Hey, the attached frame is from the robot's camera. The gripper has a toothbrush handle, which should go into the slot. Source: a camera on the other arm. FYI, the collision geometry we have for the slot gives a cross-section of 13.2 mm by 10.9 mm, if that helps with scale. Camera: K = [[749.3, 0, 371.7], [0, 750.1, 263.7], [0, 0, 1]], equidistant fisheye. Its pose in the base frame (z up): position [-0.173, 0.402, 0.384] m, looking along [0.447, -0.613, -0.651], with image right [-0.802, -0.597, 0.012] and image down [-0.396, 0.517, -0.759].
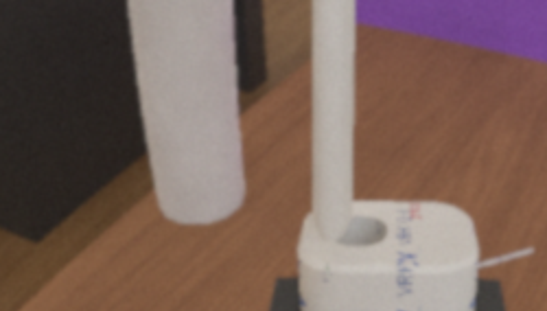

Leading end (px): (332,235)
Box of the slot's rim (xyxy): [330, 216, 387, 246]
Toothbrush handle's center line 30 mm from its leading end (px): (333,79)
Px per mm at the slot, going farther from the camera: 2.3
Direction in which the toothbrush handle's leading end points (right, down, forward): [-0.02, 0.89, 0.45]
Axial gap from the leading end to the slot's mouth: 0.3 mm
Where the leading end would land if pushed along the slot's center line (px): (332,236)
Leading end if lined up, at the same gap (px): (358,229)
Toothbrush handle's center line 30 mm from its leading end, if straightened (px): (328,80)
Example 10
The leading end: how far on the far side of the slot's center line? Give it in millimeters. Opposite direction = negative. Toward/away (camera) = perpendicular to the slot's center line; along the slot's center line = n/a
-2.4
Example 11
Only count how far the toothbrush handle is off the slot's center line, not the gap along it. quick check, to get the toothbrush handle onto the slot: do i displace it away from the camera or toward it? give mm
away from the camera, 2.4 mm
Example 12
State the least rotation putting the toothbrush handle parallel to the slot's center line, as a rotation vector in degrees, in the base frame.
[-3, 0, 0]
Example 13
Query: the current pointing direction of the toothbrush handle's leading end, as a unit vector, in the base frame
[-0.14, 0.20, -0.97]
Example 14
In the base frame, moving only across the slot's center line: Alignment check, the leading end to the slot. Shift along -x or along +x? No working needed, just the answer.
-x
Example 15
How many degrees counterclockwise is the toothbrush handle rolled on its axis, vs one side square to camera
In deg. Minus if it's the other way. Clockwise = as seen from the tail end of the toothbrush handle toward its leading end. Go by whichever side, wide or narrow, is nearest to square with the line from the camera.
-27
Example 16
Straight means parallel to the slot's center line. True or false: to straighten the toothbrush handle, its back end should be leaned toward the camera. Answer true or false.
true
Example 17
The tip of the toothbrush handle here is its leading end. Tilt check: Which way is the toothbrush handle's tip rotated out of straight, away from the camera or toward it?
The tip is rotated 2° toward the camera.
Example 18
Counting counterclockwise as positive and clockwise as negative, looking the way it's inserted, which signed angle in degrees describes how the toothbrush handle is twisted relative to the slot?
-23°
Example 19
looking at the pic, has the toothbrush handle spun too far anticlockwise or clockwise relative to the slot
clockwise
